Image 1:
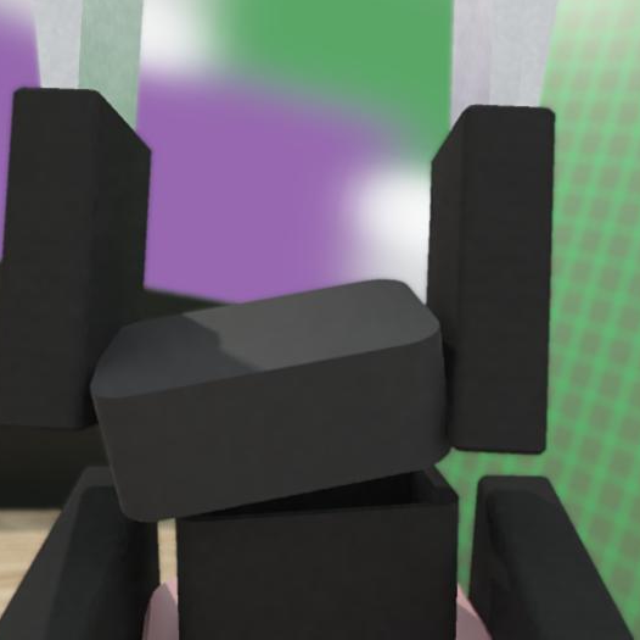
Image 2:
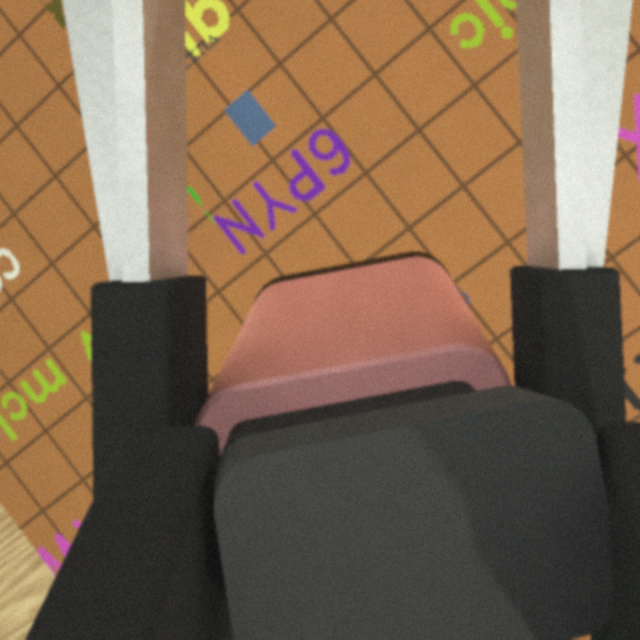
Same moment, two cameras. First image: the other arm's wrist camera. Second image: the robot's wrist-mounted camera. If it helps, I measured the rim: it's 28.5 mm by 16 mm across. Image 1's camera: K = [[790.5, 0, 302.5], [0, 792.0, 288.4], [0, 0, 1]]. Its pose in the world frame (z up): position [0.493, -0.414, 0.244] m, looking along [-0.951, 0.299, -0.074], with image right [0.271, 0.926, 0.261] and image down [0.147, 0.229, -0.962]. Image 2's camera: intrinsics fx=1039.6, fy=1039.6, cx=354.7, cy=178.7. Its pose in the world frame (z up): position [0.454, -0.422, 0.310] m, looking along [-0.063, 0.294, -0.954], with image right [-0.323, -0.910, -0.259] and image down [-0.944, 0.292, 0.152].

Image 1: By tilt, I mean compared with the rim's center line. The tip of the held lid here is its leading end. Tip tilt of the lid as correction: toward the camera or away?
As correction, the tip should be tilted 9° toward the camera.
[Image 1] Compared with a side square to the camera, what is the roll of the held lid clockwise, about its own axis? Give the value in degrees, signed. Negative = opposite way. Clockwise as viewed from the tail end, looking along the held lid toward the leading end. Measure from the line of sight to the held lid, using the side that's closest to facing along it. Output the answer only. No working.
0
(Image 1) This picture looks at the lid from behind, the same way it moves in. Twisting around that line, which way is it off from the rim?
Clockwise.
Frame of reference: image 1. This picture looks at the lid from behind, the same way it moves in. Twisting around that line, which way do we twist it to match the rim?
Counterclockwise.
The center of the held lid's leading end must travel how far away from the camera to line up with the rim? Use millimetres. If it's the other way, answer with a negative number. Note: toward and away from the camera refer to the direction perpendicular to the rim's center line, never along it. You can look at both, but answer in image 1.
3
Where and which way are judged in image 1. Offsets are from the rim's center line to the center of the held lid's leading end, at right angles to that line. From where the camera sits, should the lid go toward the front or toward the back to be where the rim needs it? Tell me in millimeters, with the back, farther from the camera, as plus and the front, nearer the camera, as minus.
+3 mm
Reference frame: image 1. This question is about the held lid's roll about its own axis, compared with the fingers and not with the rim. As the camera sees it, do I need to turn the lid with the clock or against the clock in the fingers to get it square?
with
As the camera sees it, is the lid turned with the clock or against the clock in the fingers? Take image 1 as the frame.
against
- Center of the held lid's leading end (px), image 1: (283, 445)
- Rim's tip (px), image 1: (311, 481)
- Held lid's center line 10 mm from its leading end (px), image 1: (266, 355)
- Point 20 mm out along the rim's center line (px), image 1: (310, 295)
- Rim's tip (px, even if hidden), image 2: (364, 523)
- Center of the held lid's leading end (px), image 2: (395, 514)
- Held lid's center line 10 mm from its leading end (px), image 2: (416, 539)
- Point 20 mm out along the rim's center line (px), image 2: (368, 624)
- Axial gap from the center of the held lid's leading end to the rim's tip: 5 mm
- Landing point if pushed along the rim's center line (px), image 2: (393, 494)
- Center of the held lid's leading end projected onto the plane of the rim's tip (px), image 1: (283, 492)
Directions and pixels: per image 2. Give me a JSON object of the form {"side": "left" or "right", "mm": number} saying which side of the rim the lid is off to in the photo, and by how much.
{"side": "right", "mm": 3}
